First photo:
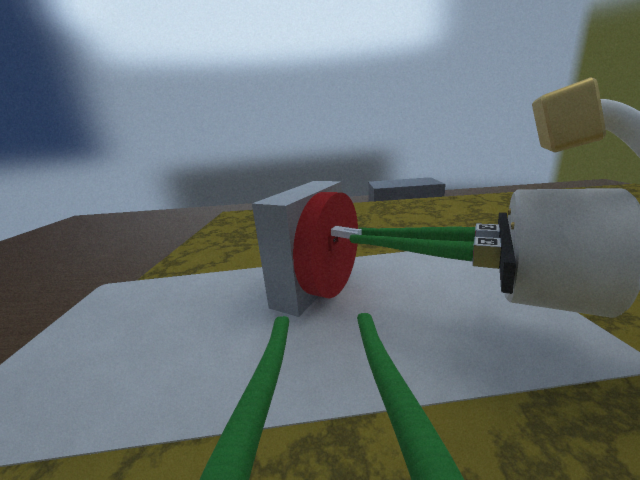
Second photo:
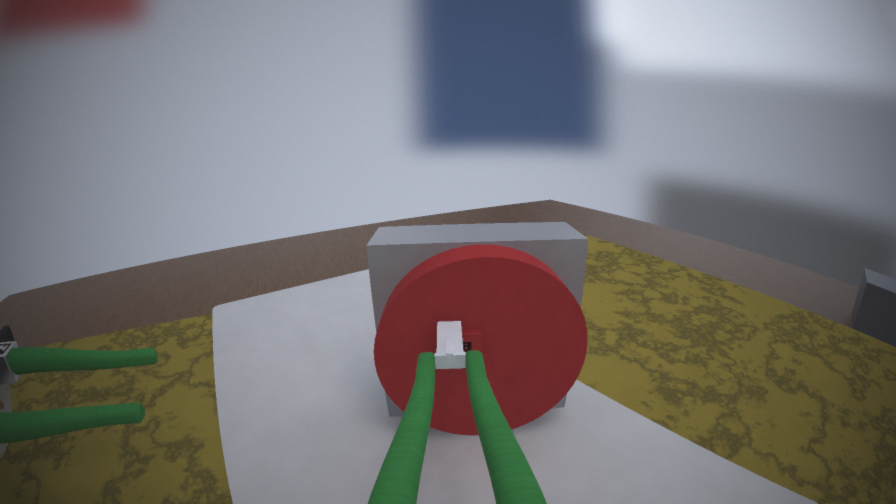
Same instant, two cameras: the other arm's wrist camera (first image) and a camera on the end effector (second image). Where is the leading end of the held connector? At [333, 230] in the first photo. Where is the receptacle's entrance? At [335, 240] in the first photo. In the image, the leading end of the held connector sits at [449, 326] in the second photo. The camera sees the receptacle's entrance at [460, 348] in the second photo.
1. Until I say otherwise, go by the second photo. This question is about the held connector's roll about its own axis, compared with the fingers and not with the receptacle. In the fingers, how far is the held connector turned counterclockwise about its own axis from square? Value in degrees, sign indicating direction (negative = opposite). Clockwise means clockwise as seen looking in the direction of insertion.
0
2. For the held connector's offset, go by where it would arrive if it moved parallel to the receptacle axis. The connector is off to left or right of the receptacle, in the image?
Left
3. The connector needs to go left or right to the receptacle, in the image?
Right
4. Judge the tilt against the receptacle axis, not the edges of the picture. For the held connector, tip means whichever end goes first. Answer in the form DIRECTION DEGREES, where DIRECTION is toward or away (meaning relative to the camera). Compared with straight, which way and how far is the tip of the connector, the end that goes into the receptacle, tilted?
toward 3
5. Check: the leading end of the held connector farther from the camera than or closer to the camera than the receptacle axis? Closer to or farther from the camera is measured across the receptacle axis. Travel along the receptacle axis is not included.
closer
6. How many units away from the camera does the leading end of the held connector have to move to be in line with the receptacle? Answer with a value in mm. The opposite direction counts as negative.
+12.7
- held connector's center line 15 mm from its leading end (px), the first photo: [347, 232]
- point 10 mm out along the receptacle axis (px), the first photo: [344, 241]
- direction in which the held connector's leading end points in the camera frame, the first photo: [-0.88, -0.15, 0.46]
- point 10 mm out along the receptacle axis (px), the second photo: [461, 359]
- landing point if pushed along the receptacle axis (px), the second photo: [449, 326]
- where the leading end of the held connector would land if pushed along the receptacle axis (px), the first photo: [332, 230]
